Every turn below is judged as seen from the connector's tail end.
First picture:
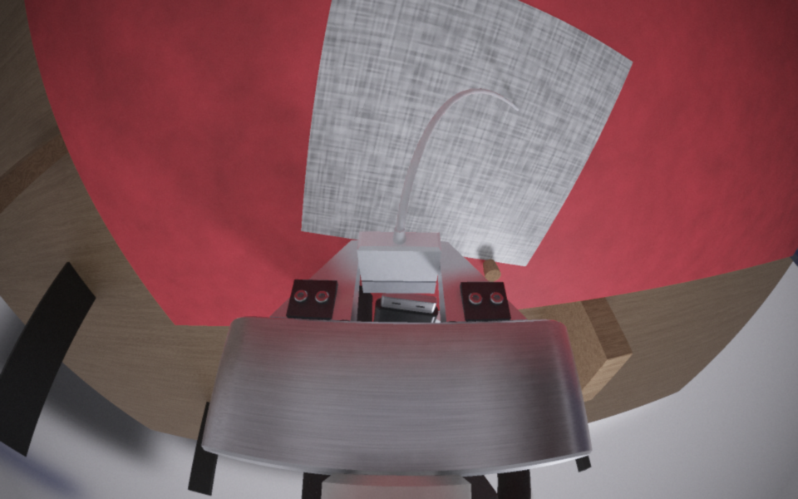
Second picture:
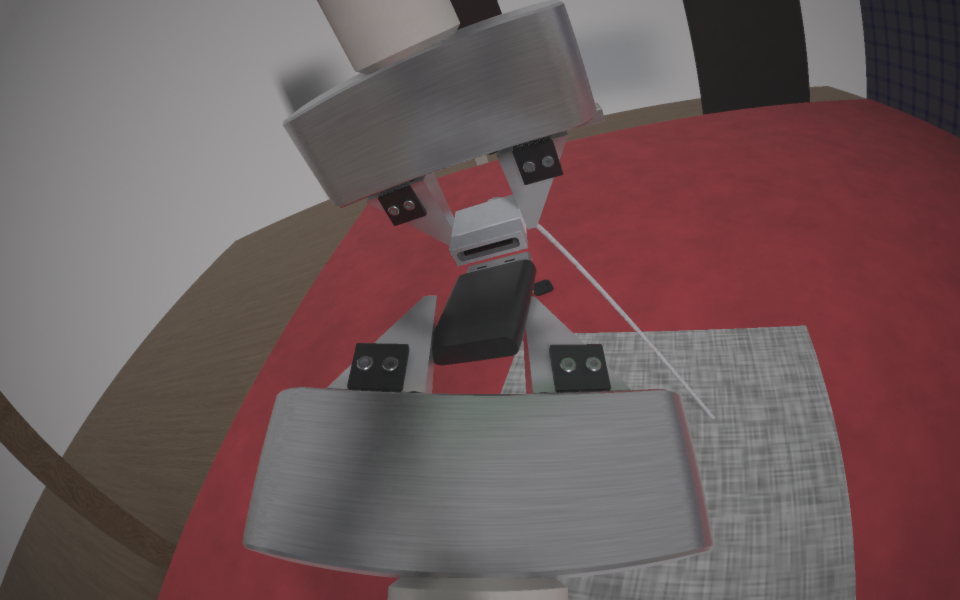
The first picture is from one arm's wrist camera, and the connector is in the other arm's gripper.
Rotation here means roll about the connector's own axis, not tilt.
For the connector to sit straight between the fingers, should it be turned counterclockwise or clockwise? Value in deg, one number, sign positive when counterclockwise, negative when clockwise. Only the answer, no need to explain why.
-25
